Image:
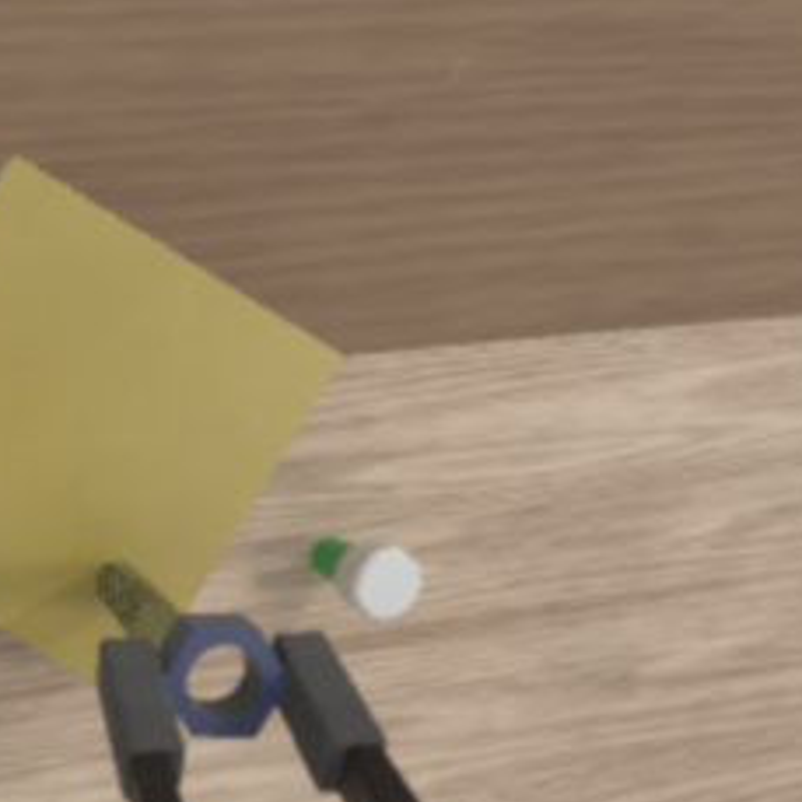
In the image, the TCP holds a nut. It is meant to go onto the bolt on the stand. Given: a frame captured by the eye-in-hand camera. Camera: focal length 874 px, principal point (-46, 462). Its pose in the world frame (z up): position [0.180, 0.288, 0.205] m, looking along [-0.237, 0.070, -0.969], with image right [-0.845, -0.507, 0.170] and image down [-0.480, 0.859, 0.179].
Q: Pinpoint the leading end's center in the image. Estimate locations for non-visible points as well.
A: (208, 664)
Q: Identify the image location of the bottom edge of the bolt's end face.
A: (161, 660)
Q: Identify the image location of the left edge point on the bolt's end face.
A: (133, 633)
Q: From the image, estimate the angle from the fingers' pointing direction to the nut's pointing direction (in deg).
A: 24
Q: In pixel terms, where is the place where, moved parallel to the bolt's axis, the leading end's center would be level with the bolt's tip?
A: (178, 633)
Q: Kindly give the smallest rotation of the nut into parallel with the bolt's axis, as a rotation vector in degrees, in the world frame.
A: [0, 0, 0]
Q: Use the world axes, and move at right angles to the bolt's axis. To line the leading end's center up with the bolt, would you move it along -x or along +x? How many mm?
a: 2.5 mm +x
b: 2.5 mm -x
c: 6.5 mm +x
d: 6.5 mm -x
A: a
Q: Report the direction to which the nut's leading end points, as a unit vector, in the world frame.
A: [-0.19, 0.00, -0.98]
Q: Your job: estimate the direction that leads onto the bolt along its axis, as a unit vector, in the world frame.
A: [-0.19, 0.00, -0.98]
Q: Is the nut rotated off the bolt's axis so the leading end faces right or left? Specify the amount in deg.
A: 0°
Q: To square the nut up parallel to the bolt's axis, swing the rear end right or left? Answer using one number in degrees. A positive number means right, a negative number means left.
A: 0
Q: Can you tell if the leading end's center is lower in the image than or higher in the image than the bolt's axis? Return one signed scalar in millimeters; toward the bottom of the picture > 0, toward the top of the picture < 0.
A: 0.1
